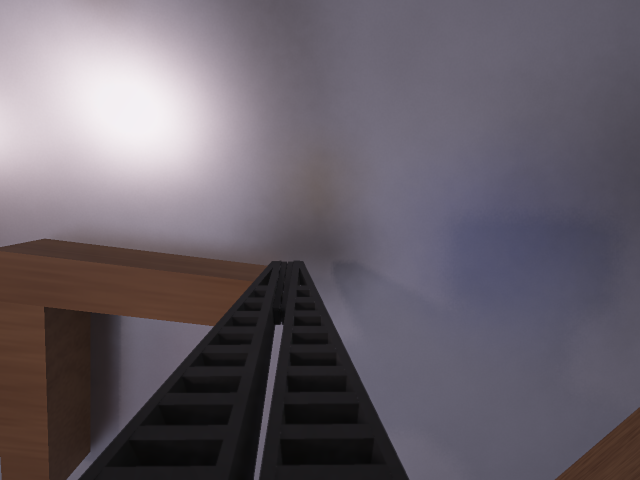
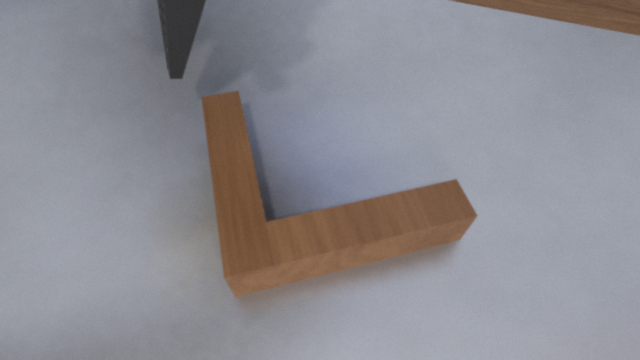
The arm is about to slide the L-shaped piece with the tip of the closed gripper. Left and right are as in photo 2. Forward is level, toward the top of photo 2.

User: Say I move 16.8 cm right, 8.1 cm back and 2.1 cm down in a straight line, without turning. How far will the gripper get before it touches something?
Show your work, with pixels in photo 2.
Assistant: Path of the gripper's tip: (174, 72) to (524, 232)
Height above the table: 3.6 cm to 1.5 cm
After 13.4 cm, a finger hits the L-shaped piece at (416, 188).
Answer: About 13.4 cm
